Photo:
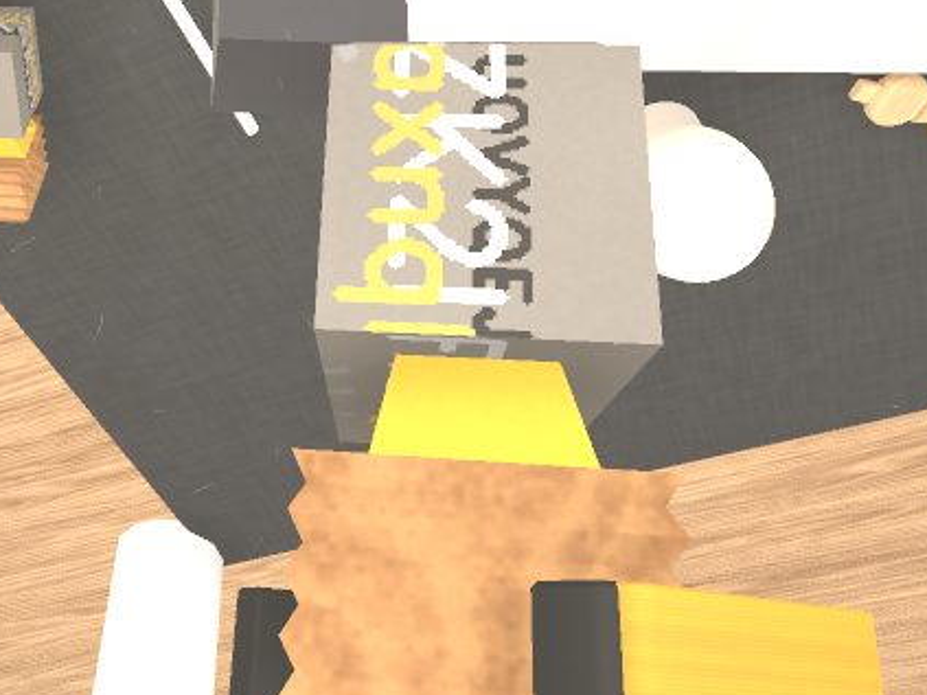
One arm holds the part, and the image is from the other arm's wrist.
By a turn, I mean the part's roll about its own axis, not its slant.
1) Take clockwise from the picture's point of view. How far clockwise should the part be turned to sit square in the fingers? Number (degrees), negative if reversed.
27.9
